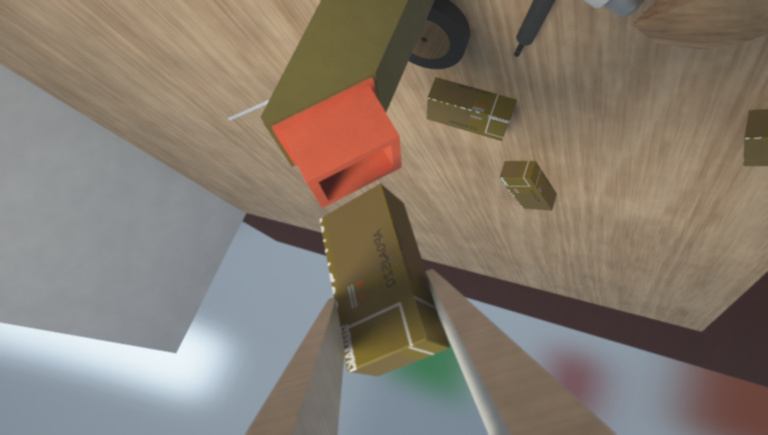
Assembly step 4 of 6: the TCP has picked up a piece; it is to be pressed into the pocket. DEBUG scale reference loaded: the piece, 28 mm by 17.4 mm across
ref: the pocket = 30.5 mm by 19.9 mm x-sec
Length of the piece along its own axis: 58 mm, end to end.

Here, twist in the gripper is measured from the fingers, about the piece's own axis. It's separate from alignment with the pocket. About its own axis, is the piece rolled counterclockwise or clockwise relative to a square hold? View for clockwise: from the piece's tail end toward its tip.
counterclockwise
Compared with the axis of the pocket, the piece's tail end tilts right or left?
left
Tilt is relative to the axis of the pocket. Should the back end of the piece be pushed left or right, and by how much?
Right, 11°
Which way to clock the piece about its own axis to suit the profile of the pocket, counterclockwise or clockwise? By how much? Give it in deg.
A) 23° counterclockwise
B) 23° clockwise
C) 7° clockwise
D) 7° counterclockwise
B
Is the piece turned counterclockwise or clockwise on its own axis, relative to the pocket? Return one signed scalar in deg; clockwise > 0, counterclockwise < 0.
-23
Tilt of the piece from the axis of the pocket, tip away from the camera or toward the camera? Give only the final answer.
away
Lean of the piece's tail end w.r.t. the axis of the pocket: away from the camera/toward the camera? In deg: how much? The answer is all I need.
toward, 16°
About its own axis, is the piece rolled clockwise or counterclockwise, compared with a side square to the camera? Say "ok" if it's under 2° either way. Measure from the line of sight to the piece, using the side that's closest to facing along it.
counterclockwise
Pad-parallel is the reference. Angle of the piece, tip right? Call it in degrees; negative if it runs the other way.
0
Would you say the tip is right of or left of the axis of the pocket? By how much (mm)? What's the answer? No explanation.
left, 5.4 mm
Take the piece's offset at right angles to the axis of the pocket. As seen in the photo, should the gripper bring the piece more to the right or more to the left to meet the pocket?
It should bring it more to the right.
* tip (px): (362, 210)
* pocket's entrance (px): (358, 174)
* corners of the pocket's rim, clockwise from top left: (318, 182), (391, 145), (393, 167), (328, 201)
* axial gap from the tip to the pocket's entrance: 13.9 mm
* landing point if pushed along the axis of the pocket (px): (346, 181)
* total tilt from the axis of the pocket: 19°
